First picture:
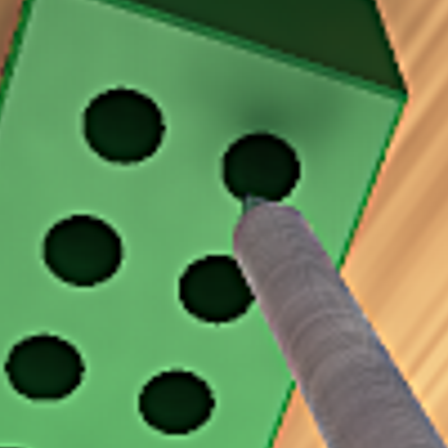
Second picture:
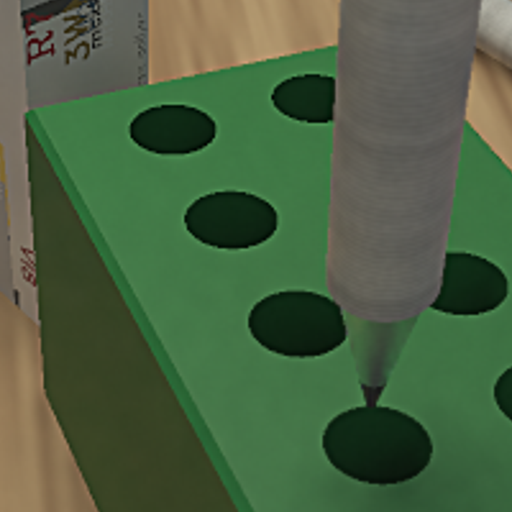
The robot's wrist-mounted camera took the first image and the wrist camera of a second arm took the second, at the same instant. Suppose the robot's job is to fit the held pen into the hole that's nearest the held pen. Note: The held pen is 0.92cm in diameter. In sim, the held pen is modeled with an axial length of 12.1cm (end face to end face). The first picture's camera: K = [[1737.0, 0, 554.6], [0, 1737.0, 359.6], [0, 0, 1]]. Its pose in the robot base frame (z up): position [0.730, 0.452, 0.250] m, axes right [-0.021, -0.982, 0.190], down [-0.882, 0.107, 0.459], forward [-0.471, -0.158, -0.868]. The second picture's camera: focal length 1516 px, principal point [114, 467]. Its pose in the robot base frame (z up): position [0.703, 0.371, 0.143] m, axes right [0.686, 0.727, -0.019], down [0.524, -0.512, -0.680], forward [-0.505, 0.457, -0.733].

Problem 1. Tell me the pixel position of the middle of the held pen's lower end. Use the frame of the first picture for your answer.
[247, 196]
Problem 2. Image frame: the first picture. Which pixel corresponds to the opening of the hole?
[260, 169]
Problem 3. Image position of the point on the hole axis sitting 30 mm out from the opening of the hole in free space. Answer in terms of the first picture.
[272, 269]
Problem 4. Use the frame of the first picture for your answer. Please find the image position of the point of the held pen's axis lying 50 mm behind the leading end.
[333, 352]
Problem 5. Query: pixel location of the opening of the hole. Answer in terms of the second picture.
[377, 444]
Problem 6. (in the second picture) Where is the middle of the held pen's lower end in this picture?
[371, 403]
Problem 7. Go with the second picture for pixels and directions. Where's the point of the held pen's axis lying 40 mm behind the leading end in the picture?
[405, 47]
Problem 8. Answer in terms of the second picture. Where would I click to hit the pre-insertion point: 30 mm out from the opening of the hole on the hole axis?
[420, 166]
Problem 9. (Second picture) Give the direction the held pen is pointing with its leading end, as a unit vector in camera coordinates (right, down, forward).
[0.08, 0.57, 0.82]
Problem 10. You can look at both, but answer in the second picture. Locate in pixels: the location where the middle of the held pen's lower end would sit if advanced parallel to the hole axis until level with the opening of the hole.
[368, 418]
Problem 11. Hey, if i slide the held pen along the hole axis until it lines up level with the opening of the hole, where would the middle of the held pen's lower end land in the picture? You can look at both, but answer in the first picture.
[247, 190]
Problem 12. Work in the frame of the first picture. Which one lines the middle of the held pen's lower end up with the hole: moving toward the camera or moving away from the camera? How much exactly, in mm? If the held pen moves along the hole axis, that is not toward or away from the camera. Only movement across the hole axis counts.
toward, 3 mm
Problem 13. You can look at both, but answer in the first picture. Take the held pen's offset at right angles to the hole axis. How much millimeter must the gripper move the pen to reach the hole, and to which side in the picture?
2 mm to the right
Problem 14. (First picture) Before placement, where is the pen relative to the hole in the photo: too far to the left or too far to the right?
It's too far to the left.
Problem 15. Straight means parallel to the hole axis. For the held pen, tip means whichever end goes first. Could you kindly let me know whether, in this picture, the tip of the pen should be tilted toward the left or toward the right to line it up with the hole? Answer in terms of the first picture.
The tip should be tilted toward the right.
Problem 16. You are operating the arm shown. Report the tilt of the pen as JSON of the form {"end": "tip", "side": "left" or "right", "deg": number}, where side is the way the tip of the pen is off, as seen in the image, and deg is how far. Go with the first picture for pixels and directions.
{"end": "tip", "side": "left", "deg": 8}
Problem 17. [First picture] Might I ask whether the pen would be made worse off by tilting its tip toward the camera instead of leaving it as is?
No
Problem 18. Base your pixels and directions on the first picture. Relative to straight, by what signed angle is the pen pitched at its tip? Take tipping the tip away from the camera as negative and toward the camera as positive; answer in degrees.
-3°
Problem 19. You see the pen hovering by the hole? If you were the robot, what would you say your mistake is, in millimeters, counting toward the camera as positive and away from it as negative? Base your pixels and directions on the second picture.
-3 mm
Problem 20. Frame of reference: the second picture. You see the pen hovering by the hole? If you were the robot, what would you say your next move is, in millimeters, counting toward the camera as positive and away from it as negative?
+3 mm
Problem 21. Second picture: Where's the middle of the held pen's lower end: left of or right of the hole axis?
left
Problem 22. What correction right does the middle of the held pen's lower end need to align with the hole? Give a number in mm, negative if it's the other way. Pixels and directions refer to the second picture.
1
